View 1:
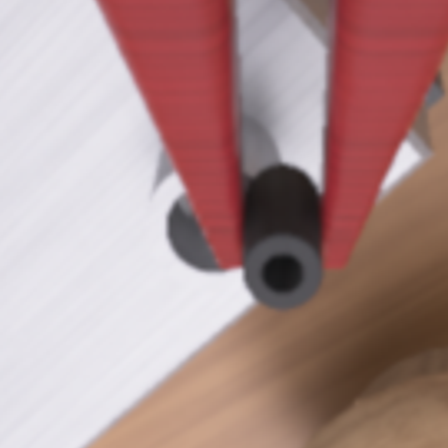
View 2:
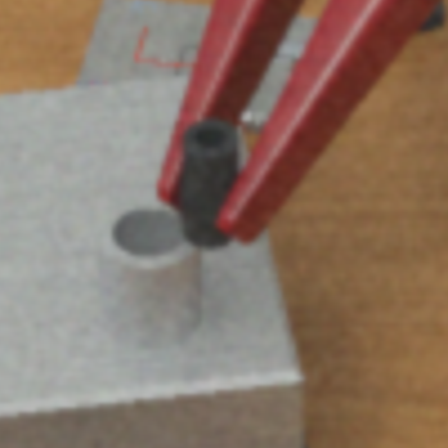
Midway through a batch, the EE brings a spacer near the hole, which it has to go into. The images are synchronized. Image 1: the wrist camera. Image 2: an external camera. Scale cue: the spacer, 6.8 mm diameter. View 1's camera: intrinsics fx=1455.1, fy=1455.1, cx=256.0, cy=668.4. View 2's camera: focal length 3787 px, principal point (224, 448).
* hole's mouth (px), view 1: (212, 229)
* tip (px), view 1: (282, 199)
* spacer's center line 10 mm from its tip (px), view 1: (282, 248)
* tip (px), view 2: (209, 230)
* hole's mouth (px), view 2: (149, 232)
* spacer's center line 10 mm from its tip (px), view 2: (210, 167)
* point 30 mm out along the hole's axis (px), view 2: (144, 37)
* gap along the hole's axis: 1.1 mm
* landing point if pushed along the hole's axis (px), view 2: (209, 236)
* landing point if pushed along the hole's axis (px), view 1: (282, 194)
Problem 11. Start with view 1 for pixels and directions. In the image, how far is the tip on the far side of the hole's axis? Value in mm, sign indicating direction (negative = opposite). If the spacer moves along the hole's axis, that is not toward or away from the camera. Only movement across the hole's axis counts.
-4.0
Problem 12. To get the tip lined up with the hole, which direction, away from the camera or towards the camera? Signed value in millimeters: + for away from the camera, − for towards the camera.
4.0
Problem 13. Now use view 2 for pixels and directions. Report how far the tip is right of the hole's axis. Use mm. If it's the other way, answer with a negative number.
7.2
